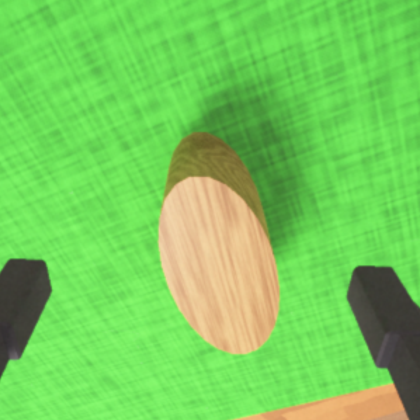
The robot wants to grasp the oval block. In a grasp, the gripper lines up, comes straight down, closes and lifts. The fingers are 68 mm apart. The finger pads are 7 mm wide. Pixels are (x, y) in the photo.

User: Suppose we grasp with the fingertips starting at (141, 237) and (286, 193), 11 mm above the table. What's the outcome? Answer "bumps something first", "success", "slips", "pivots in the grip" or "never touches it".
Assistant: success
